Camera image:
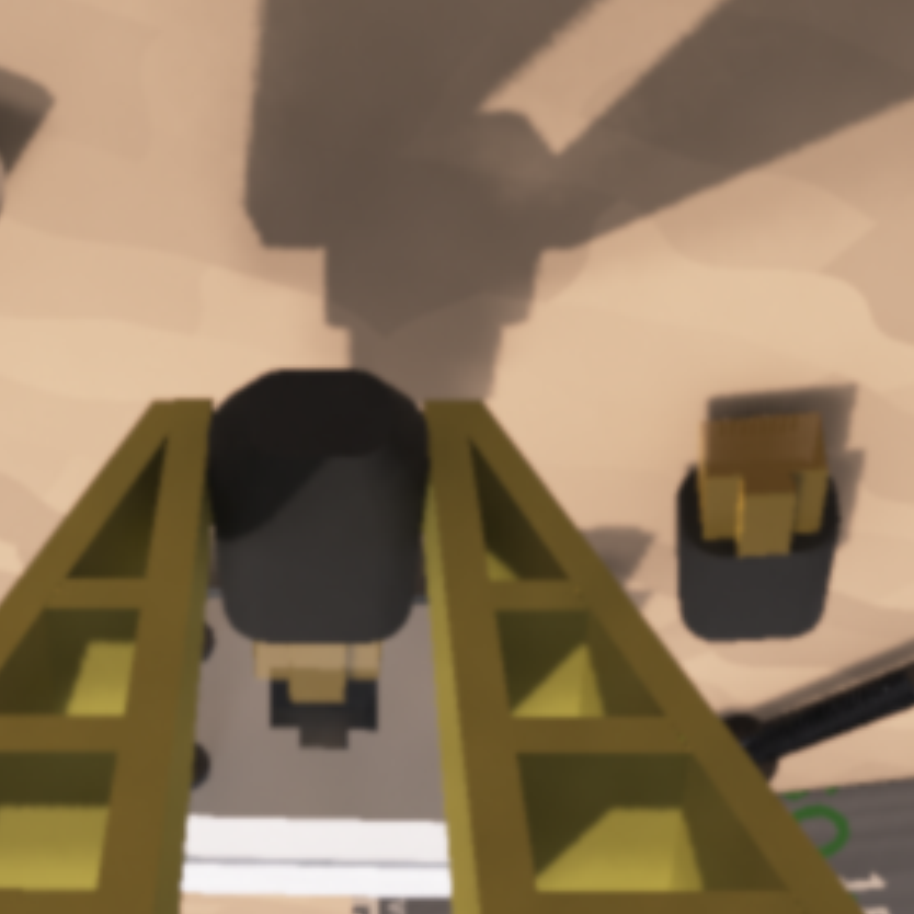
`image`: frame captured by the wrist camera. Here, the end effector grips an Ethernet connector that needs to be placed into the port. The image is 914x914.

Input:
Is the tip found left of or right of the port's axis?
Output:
left
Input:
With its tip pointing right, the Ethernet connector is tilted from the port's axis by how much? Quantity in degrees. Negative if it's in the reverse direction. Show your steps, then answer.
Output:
Tip at (317,647)
30 mm back along its center line: (317,511)
If it were straight, that would be at (343,519)
The difference has a component of 27.2 px left
At about 12.5 px/mm, that's 27.2 / 12.5 = 2.2 mm
Its rear end leans asin(2.2 / 30) = 4° that way, so its tip points right
Answer: 4
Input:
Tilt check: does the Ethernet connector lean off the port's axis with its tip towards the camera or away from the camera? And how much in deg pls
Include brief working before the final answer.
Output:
Tip at (317,647)
30 mm back along its center line: (317,511)
If it were straight, that would be at (343,519)
The difference has a component of 3.3 px away from the camera
At about 11.39 px/mm, that's 3.3 / 11.39 = 0.3 mm
Its rear end leans asin(0.3 / 30) = 1° that way, so its tip points towards the camera
Answer: 1° towards
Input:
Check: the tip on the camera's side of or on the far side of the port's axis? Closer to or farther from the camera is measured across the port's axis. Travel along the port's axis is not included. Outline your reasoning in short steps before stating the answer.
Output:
Tip at (317,647), port at (323,698)
Gap along the axis ≈ 30.8 mm
Pushed straight in, it lands at (297,741)
Its miss has a component of 47.2 px towards the camera
Scale that way ≈ 8.61 px/mm
Offset = 47.2 / 8.61 = 5.5 mm
Answer: camera's side
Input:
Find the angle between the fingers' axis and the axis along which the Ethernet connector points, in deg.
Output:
61
